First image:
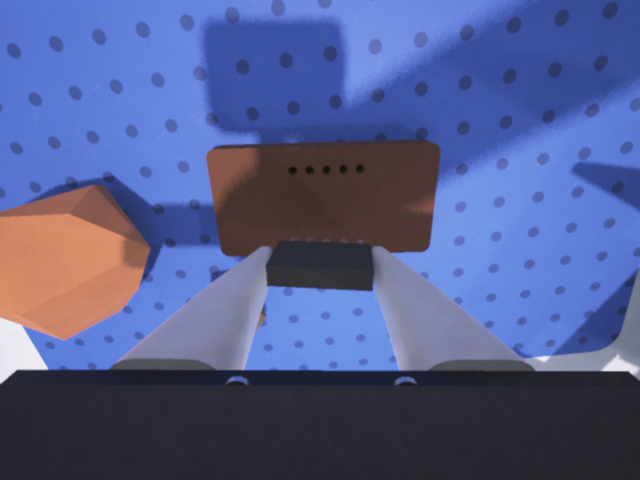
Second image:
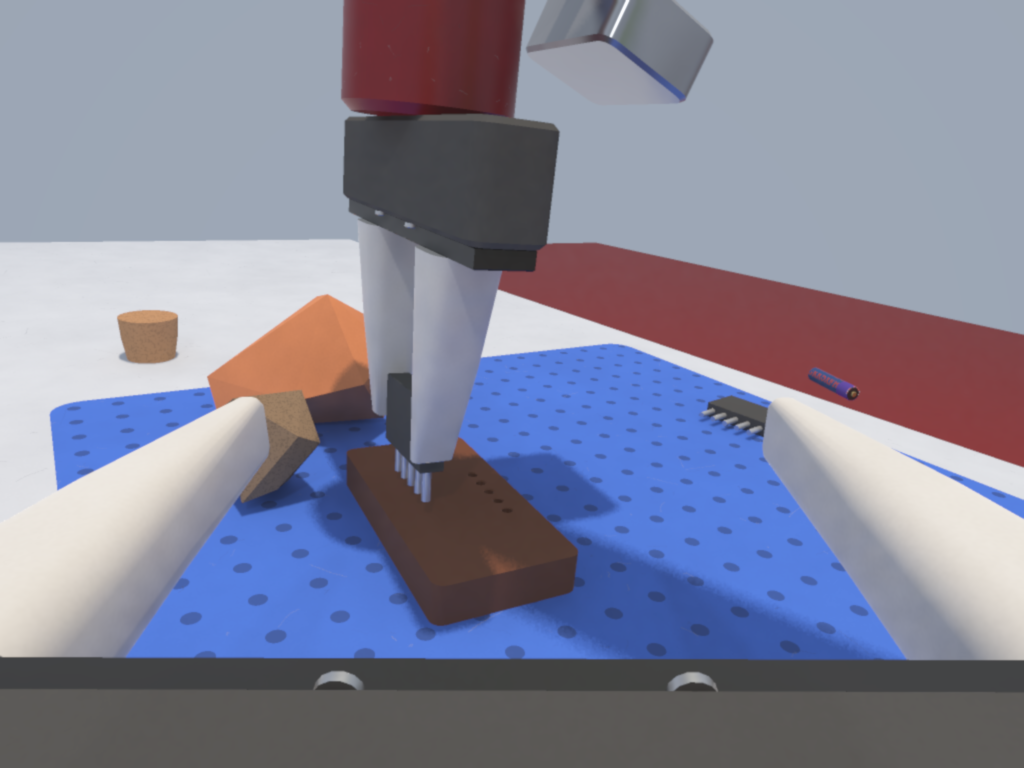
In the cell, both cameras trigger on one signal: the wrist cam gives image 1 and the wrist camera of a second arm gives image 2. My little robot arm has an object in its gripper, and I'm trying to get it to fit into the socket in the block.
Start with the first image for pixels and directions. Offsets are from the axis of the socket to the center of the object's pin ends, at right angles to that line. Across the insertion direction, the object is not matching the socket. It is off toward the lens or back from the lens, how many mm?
Back from the lens, 33 mm.

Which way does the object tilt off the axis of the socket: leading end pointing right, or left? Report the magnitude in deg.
Right, 5°

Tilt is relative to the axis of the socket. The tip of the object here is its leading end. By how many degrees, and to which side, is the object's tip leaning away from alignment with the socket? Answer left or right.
5 degrees, right

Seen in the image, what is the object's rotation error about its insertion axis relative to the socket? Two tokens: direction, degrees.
clockwise 2

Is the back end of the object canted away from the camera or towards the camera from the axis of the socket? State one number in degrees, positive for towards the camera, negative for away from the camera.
2

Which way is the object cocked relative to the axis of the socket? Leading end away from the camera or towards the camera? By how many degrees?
Away, 2°
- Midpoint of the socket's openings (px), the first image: (326, 169)
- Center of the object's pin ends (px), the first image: (326, 241)
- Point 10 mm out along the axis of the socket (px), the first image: (326, 174)
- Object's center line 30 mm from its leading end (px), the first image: (321, 268)
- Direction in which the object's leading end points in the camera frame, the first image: [0.10, -0.36, 0.93]
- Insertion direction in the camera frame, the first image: [0.00, -0.40, 0.92]
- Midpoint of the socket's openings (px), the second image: (489, 491)
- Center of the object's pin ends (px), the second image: (411, 484)
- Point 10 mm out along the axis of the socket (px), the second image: (490, 468)
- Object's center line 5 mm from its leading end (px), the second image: (412, 472)
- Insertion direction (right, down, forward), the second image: [-0.08, 0.94, 0.32]
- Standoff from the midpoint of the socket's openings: 8 mm
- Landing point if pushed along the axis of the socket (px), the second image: (410, 503)
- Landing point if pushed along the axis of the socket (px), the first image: (326, 234)

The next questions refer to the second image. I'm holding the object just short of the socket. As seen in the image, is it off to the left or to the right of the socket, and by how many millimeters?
To the left, 30 mm
